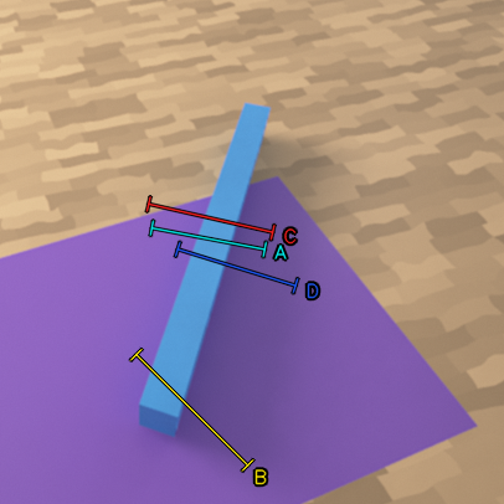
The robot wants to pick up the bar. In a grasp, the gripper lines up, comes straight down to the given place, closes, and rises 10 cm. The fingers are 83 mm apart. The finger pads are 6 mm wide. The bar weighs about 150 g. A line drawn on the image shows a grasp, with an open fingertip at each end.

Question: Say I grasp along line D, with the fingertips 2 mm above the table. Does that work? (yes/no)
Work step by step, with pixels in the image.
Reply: Open fingertips: [177, 249] and [295, 285]
Way in: clear.
The fingers overlap it by 28 mm from their tips.
Width at the pads: 21 mm
Once gripped, the pads press on it about 5° from head-on.
Weight: about 150 g
Center of mass: [216, 238], 9 mm horizontally from the middle of where it's gripped
The pads can hold that.
Answer: yes
